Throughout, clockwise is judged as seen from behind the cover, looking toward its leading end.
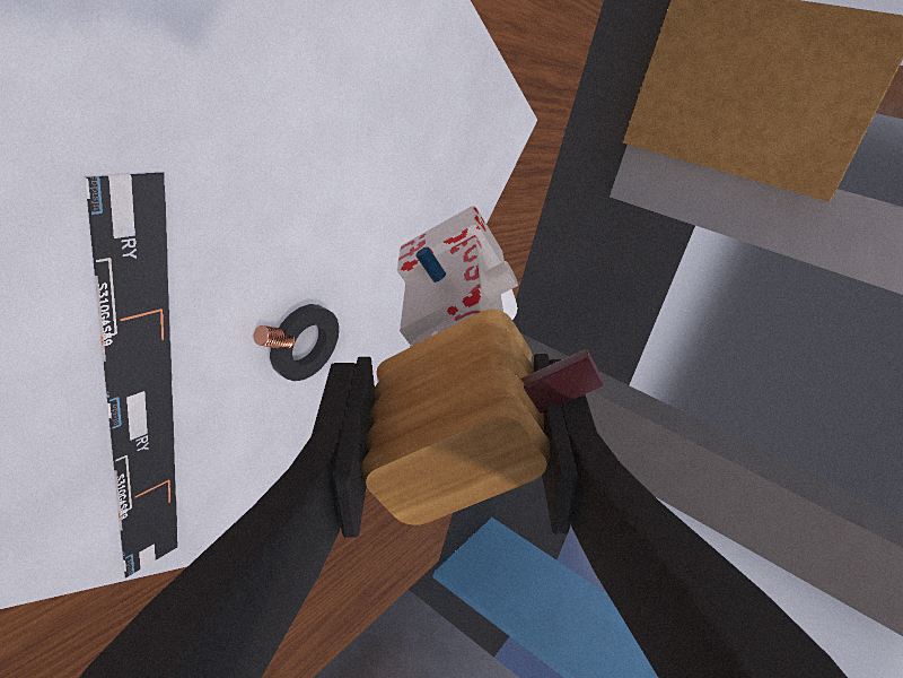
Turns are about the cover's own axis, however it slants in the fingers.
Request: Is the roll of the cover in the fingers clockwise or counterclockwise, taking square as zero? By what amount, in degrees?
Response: Counterclockwise, 30°
